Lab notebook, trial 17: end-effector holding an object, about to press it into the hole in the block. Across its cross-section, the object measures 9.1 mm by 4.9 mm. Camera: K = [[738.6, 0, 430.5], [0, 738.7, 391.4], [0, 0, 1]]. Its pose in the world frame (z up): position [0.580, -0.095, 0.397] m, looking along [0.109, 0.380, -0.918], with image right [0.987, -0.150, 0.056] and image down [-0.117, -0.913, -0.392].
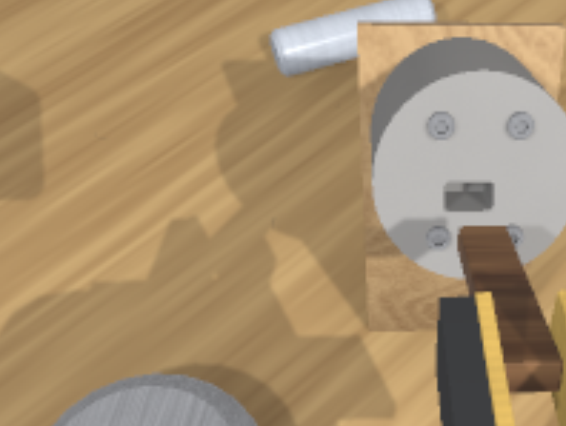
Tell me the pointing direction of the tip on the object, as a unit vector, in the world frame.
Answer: [0.08, 0.84, -0.54]
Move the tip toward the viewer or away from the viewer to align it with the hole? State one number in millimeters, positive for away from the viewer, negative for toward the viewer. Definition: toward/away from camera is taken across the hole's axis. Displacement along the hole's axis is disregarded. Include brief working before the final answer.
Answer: Tip at [481, 238], hole at [468, 197]
Gap along the axis ≈ 21.1 mm
Pushed straight in, it lands at [468, 198]
Its miss has a component of 1.0 px away from the viewer
Scale that way ≈ 4.55 px/mm
Offset = 1.0 / 4.55 = 0.2 mm
Final answer: -0.2
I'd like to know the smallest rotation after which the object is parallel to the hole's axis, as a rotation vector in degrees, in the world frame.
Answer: [0, 0, 0]
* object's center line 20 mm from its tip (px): [497, 285]
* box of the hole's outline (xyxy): [444, 182, 494, 211]
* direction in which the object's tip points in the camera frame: [-0.08, -0.56, 0.82]
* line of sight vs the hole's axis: 21°
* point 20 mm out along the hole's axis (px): [481, 234]
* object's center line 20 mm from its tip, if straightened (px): [497, 285]
